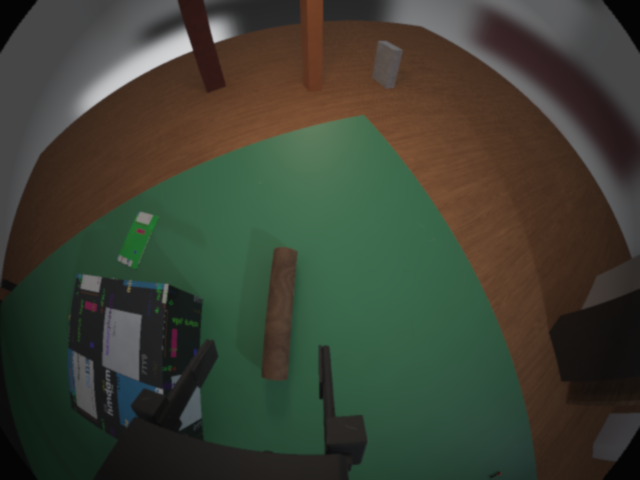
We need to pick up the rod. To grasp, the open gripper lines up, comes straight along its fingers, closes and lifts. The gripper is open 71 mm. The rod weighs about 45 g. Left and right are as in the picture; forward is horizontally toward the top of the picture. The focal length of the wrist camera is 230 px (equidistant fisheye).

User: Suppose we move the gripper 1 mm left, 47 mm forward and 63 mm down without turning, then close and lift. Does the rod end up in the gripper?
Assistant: No.
